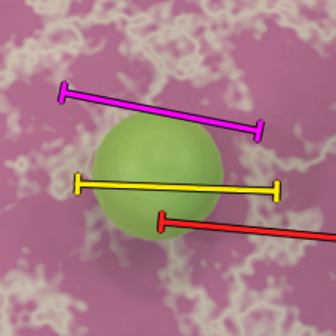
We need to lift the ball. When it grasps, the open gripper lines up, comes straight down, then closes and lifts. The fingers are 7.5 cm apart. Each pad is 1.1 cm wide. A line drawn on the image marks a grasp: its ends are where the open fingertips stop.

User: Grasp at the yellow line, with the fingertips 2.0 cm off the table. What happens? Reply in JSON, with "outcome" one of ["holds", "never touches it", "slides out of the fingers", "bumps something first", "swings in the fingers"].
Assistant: {"outcome": "holds"}
